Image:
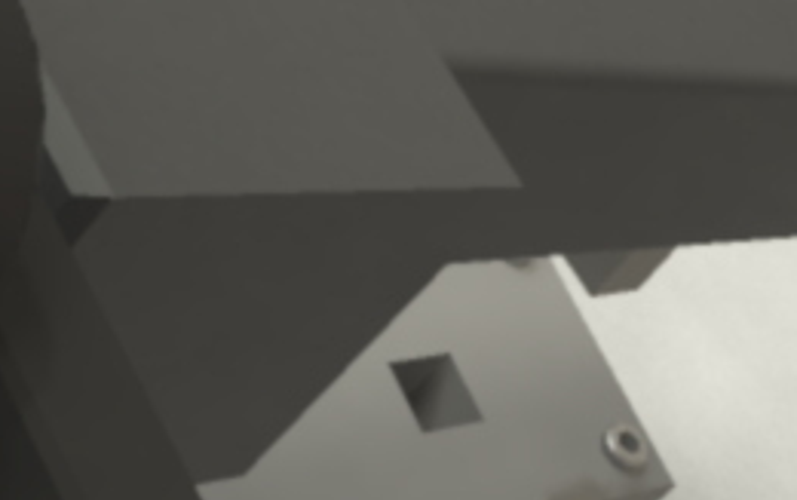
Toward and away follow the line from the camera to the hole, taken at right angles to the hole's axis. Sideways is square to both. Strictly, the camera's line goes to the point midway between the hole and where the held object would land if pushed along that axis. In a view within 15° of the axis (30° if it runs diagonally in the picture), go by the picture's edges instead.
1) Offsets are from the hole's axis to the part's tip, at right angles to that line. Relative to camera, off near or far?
Far
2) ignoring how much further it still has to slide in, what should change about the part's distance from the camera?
make it closer
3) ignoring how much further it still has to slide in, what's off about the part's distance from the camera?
it's too far
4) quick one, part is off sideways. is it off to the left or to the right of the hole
to the right
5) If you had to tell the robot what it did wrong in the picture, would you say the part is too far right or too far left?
I'd say it's too far right.
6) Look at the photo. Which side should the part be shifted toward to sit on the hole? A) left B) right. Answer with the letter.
A
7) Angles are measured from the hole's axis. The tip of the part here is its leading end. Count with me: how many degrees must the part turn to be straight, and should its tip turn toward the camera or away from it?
5 degrees, away from the camera.
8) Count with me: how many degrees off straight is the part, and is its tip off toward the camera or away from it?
5 degrees, toward the camera.
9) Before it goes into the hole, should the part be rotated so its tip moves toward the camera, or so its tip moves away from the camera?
It should be rotated so its tip moves away from the camera.
